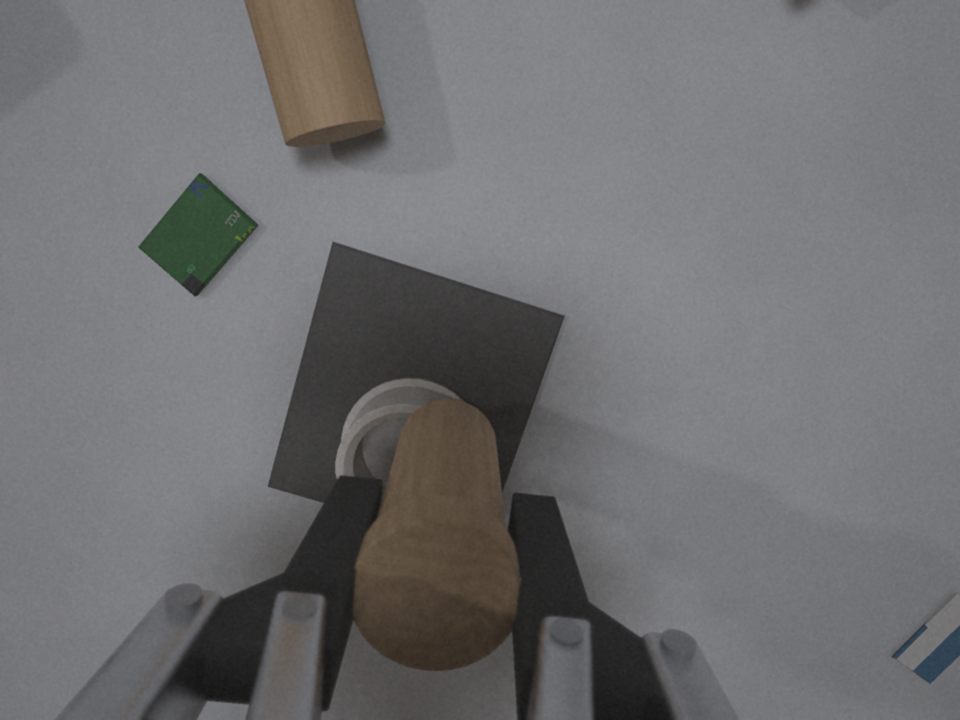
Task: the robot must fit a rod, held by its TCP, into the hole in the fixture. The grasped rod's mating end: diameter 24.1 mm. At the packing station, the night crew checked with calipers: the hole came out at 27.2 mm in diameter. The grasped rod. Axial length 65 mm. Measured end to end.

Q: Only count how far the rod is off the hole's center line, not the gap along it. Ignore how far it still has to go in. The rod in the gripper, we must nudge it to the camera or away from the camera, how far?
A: Away from the camera, 9.6 mm.

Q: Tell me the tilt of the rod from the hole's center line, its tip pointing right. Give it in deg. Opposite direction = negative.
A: -1.1

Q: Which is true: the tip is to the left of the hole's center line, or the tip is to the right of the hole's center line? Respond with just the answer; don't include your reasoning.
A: right

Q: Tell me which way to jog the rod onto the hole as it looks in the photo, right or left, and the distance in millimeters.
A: Left, 9.3 millimeters
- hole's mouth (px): (404, 470)
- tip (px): (447, 445)
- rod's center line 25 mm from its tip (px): (444, 488)
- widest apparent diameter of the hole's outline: 107 px
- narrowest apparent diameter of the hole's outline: 99 px
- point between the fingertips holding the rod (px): (445, 509)
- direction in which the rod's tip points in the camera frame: [-0.02, -0.24, 0.97]
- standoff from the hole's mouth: 1.3 mm
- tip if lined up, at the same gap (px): (404, 472)
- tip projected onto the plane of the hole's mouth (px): (448, 443)
